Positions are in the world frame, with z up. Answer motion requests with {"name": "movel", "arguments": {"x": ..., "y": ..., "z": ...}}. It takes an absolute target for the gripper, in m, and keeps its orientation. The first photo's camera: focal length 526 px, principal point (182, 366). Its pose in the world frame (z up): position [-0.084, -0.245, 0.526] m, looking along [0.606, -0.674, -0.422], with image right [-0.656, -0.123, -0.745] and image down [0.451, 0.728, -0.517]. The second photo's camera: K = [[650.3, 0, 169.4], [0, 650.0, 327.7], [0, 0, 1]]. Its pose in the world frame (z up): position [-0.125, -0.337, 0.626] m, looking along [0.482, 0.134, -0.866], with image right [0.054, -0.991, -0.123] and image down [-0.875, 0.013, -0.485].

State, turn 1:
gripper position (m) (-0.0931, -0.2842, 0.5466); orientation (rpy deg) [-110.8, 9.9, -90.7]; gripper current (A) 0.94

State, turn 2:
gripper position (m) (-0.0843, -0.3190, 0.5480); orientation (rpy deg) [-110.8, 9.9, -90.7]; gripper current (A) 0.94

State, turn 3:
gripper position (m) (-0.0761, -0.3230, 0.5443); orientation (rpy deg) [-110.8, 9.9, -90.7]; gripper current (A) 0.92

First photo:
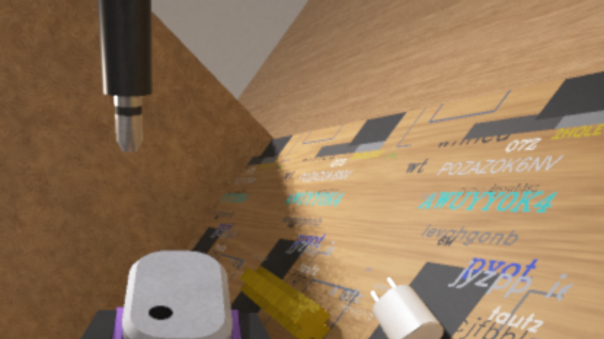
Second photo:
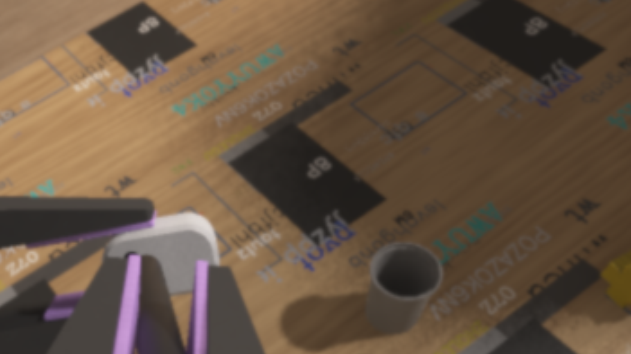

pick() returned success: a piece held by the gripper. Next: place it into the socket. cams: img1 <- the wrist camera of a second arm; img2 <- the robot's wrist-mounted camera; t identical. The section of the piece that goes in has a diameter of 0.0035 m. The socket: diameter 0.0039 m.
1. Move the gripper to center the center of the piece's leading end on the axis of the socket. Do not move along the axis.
{"name": "movel", "arguments": {"x": -0.0797, "y": -0.3182, "z": 0.5409}}
